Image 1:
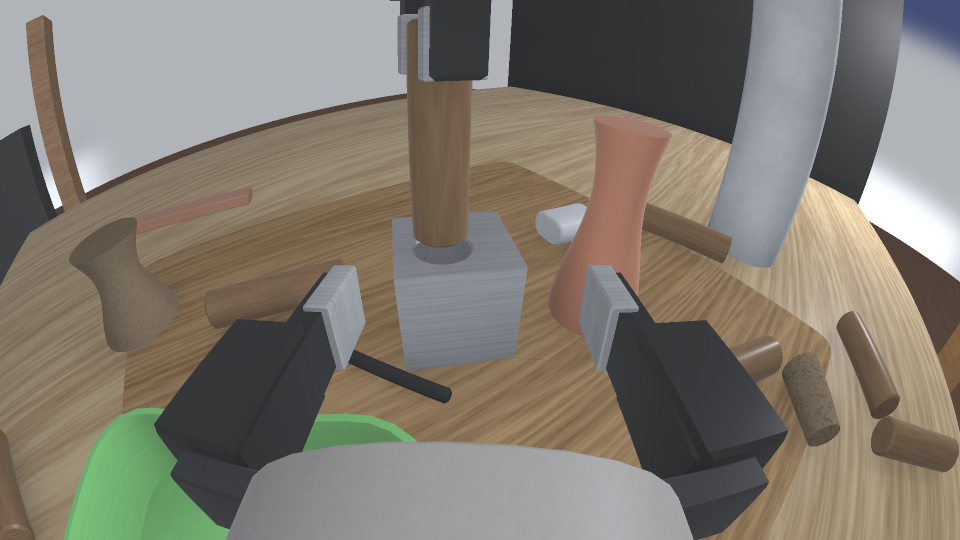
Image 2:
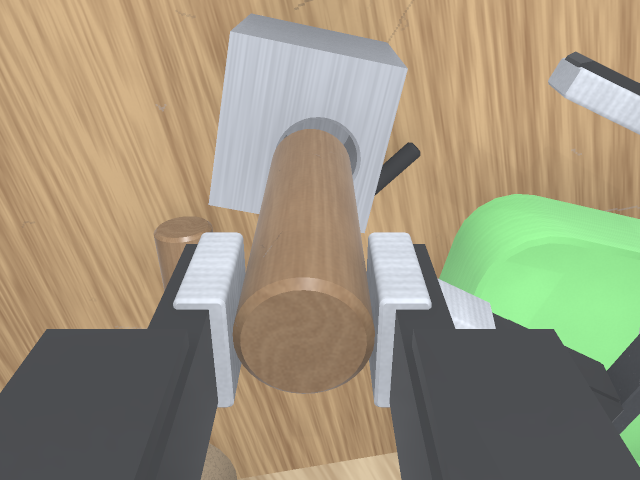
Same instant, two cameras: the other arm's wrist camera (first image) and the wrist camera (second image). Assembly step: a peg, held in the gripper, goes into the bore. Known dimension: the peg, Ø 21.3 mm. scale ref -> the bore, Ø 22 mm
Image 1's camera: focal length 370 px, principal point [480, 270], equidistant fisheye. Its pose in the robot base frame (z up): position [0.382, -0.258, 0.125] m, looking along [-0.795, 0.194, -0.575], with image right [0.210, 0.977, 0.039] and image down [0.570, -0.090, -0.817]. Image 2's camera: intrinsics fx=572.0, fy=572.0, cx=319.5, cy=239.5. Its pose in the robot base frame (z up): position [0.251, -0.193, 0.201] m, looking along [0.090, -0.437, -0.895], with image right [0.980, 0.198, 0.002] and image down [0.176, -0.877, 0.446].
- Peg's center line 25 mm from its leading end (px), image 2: [309, 202]
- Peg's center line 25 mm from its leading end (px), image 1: [439, 173]
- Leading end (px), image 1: [440, 234]
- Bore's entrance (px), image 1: [442, 247]
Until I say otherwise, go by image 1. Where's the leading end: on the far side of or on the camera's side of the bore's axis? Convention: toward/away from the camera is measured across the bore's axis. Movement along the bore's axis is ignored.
Far side
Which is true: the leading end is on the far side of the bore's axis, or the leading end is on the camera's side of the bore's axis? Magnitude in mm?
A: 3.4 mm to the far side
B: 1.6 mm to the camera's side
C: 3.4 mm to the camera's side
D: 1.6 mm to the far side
D
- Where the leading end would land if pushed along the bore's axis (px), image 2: [311, 160]
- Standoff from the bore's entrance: 4.6 mm
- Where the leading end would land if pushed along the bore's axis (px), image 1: [440, 245]
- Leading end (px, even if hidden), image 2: [311, 166]
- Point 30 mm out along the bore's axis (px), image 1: [442, 174]
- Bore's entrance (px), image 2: [317, 159]
